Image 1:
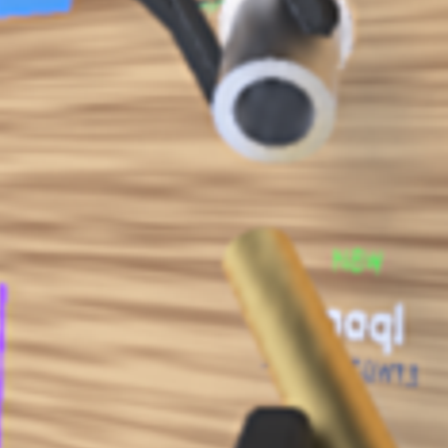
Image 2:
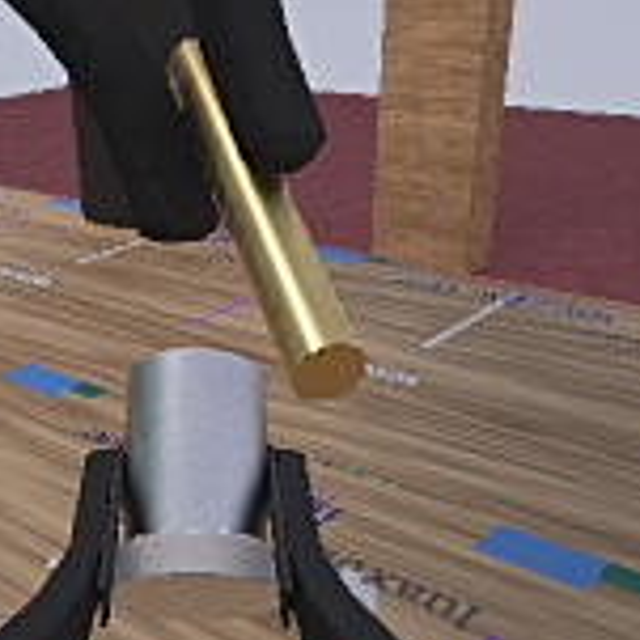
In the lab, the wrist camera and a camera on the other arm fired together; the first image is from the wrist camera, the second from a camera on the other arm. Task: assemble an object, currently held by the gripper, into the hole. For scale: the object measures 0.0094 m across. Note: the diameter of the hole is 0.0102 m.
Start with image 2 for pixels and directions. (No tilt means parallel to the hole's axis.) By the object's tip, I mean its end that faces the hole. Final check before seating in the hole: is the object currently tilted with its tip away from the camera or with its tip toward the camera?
It is tilted with its tip 16.1° toward the camera.
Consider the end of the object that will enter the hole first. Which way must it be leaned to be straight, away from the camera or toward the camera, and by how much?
Away from the camera, 16.1°
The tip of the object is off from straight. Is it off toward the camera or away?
toward
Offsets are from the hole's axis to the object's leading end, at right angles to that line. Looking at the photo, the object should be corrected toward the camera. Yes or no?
Yes
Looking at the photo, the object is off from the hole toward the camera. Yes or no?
No
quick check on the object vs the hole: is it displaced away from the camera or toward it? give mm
away from the camera, 10.3 mm
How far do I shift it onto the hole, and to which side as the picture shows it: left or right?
14.9 mm to the left
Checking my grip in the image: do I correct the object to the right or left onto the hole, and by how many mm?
Left, 14.9 mm
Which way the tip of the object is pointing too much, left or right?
It points too much to the right.
